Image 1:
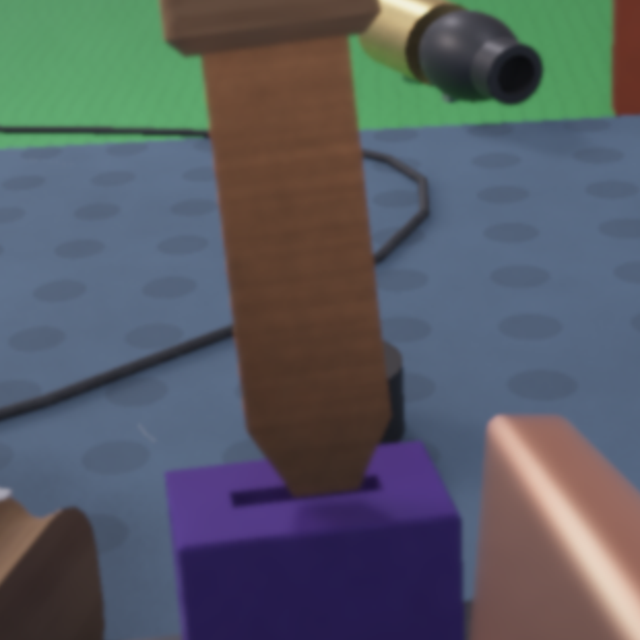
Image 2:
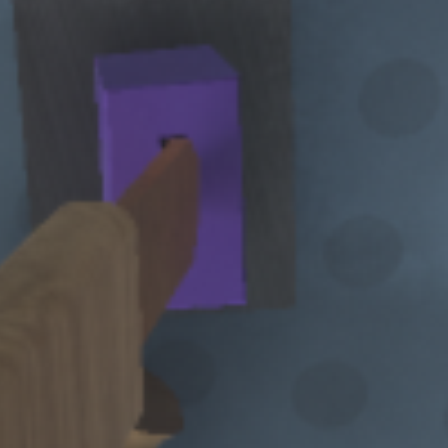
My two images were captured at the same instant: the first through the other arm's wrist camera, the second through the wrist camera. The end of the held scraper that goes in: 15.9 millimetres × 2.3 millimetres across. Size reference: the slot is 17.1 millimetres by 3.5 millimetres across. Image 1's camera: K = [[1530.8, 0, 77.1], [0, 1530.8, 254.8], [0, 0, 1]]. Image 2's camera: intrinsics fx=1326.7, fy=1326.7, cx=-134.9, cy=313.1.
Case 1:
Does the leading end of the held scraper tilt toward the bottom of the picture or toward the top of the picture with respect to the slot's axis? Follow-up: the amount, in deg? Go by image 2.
Up, 2°
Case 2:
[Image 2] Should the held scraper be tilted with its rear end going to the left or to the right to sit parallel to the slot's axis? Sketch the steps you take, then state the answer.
Leading end at (194, 185)
50 mm back along its center line: (101, 311)
If it were straight, that would be at (250, 303)
The difference has a component of 145.8 px to the left
At about 10.52 px/mm, that's 145.8 / 10.52 = 13.9 mm
Its rear end leans asin(13.9 / 50) = 16° that way, so its leading end points to the right
=> Right
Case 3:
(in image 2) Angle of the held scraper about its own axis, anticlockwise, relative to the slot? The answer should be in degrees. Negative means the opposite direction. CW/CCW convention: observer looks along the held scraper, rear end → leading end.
-1
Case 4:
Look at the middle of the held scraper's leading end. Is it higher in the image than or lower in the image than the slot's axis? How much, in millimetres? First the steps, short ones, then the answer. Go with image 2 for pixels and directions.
Leading end at (194, 185), slot at (176, 199)
Gap along the axis ≈ 1.0 mm
Pushed straight in, it lands at (194, 183)
Its miss has a component of 15.9 px toward the top of the picture
Scale that way ≈ 7.43 px/mm
Offset = 15.9 / 7.43 = 2.1 mm
=> Higher, 2.1 mm
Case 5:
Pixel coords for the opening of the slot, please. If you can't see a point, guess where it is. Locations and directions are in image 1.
(305, 491)
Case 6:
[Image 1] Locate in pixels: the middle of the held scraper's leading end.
(325, 492)
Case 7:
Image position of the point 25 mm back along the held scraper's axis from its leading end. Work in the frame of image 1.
(300, 271)
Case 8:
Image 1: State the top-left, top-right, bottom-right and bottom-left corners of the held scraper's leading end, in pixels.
(293, 495), (356, 487), (358, 489), (294, 497)
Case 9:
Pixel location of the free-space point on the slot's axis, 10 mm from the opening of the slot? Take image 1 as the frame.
(300, 412)
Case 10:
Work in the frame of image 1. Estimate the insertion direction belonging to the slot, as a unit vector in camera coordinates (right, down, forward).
[0.11, 0.92, 0.37]
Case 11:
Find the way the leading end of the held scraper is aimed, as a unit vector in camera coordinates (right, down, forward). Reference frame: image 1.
[0.13, 0.99, 0.09]
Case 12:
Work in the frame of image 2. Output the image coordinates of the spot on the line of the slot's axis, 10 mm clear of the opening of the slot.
(183, 217)
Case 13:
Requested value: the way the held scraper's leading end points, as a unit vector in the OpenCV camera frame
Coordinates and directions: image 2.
[0.40, -0.33, 0.86]
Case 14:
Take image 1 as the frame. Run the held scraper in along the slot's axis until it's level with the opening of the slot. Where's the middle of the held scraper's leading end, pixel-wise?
(326, 499)
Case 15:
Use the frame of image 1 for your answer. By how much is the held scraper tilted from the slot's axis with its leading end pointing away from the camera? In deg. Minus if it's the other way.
-16
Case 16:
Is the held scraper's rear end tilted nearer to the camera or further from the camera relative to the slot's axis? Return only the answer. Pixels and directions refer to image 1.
Further
